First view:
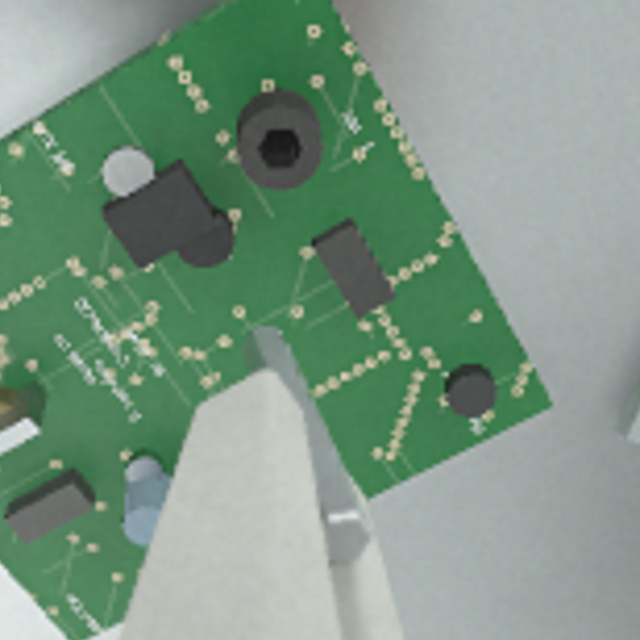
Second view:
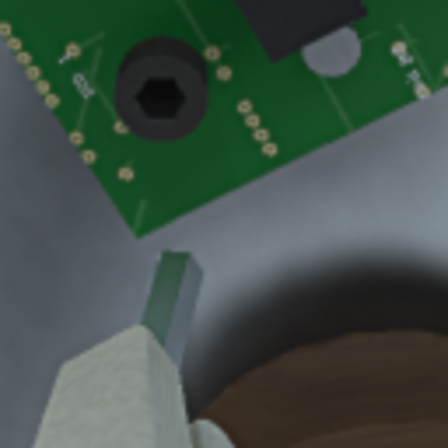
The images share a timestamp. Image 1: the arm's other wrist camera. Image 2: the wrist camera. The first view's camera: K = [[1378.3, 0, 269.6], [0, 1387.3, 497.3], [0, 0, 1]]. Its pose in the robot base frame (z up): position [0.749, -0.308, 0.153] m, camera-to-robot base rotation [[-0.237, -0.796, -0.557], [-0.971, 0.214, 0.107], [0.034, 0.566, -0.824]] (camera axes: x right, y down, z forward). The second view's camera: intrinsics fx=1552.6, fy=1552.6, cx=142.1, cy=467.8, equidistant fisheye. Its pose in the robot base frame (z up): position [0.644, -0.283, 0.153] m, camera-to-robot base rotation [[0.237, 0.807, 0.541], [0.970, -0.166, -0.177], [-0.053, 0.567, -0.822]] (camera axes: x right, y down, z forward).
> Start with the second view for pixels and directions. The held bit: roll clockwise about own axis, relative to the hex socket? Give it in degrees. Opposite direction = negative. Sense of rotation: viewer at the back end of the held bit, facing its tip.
-2
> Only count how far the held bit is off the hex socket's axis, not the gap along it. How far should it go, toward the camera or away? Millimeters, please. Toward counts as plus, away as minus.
-2.2 mm
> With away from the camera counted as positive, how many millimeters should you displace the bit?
2.2 mm
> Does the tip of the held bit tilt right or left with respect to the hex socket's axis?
Right
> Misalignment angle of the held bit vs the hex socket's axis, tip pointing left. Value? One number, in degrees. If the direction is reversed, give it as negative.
-6
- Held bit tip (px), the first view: x=264, y=345
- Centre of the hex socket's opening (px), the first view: x=280, y=149
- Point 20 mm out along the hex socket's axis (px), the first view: x=288, y=224
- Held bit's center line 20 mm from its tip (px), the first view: x=305, y=447
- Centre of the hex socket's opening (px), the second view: x=160, y=99
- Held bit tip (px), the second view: x=177, y=269
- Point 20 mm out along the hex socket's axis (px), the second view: x=151, y=181
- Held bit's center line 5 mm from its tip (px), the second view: x=167, y=307
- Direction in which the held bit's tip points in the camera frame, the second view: [0.17, -0.65, 0.74]
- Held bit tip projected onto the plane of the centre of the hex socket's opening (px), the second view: x=191, y=81
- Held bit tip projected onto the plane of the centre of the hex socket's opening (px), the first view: x=252, y=167
